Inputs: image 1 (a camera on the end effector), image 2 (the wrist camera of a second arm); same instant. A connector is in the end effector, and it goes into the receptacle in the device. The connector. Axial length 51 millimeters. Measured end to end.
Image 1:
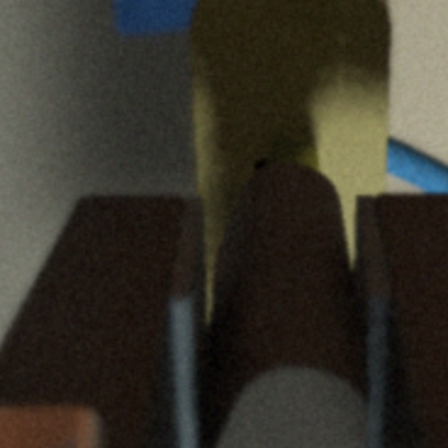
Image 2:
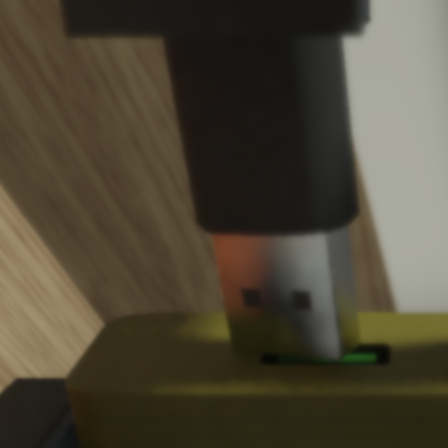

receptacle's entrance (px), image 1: [279, 214]
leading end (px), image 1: [276, 192]
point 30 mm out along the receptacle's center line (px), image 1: [265, 371]
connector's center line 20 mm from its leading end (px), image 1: [278, 270]
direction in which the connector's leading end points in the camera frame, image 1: [-0.02, -0.43, 0.90]
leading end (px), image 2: [296, 348]
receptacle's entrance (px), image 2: [326, 353]
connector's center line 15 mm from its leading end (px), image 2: [273, 189]
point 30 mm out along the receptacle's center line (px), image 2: [311, 6]
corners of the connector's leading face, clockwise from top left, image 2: [231, 352], [254, 336], [362, 343], [342, 361]
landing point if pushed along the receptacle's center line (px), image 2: [296, 355]
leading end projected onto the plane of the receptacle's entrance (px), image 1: [276, 189]

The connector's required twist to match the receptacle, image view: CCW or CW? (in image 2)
CCW

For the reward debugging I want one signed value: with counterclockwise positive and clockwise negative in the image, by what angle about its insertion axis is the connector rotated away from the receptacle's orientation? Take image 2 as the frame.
-22°

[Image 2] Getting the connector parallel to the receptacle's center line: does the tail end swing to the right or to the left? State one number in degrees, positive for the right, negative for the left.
4

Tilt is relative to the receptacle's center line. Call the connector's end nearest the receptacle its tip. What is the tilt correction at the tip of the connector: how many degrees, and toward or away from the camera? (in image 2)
3° away from the camera

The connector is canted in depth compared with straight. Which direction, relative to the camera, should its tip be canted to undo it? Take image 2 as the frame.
Away from the camera

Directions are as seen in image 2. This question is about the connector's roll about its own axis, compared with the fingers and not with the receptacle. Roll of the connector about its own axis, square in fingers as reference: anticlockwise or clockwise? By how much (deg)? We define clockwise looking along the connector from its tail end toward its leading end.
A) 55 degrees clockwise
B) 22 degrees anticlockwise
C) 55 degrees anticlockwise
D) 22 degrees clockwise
D

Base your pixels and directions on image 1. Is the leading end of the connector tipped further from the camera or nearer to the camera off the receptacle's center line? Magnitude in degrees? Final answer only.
5 degrees further
